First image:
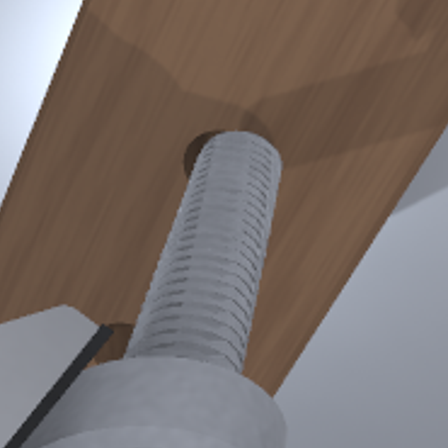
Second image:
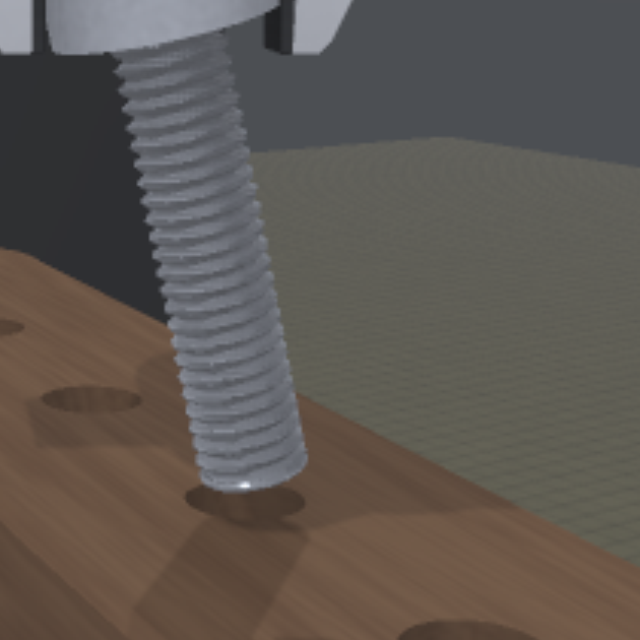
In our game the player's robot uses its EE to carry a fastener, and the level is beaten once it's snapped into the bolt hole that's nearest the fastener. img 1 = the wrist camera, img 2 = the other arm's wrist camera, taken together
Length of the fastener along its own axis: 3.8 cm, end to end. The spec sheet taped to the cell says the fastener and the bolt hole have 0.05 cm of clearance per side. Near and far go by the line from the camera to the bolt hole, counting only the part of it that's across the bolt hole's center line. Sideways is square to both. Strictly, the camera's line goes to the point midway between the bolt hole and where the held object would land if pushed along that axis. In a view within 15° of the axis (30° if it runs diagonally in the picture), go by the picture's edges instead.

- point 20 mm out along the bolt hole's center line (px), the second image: (255, 232)
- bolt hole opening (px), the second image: (245, 499)
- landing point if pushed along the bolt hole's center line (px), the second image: (252, 518)
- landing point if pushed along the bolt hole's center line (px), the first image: (253, 147)
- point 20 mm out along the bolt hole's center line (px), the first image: (131, 277)

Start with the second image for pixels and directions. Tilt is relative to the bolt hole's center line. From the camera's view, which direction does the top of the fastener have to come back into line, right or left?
Right

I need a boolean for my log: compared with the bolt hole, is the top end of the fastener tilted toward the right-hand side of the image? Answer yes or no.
no
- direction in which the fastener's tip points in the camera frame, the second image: [0.21, 0.93, 0.30]
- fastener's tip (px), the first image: (241, 162)
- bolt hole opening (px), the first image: (225, 169)

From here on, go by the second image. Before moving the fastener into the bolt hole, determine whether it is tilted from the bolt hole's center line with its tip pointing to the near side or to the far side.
far side

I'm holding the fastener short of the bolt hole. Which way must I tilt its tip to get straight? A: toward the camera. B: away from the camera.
A

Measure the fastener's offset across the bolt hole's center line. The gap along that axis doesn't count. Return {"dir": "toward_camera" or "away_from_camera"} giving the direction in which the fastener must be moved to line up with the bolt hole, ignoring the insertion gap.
{"dir": "away_from_camera"}

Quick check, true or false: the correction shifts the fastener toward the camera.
False
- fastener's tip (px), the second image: (254, 470)
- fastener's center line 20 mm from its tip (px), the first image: (201, 305)
